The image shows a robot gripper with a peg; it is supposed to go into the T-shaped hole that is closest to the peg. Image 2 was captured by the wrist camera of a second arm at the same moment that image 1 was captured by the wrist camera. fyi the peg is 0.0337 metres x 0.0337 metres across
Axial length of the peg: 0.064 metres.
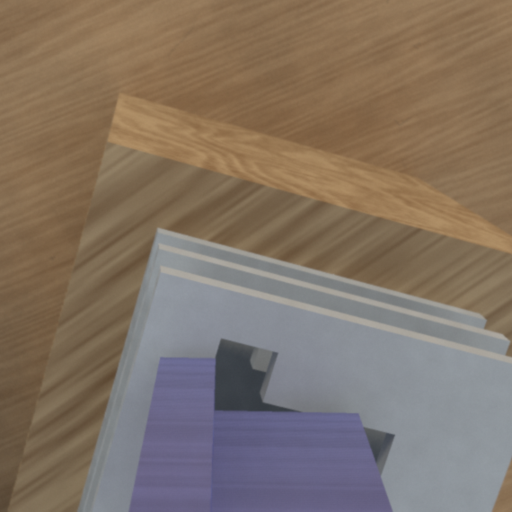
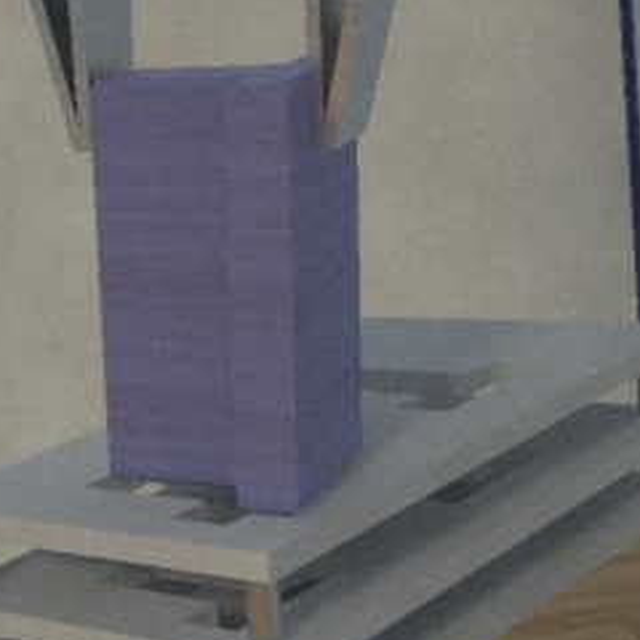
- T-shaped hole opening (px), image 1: (288, 453)
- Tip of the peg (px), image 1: (257, 450)
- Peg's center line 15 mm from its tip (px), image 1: (260, 488)
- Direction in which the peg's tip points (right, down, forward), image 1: [-0.01, -0.20, 0.98]
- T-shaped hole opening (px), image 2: (198, 482)
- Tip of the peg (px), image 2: (227, 474)
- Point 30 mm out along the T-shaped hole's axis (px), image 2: (177, 301)
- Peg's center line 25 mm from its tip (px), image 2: (221, 322)
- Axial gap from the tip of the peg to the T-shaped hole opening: 1.8 mm
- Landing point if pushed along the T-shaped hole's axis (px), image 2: (228, 485)
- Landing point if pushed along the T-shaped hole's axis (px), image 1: (256, 446)

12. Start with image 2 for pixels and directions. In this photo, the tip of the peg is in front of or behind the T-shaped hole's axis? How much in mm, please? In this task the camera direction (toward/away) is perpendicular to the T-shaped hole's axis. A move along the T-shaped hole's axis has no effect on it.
3.5 mm in front

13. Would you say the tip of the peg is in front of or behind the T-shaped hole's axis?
In front

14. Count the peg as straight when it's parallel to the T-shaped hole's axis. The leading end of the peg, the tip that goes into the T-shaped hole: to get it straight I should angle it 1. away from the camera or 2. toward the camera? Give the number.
2

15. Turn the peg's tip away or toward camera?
toward

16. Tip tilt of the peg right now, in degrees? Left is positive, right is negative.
+4°

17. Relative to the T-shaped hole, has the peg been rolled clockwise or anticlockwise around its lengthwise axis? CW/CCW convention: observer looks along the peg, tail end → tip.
Anticlockwise

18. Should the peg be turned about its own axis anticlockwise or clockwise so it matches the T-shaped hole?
Clockwise

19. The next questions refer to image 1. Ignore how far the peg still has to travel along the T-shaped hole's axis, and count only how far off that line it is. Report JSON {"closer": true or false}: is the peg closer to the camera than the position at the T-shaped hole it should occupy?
{"closer": true}

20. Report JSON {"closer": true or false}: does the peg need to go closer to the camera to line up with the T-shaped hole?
{"closer": false}
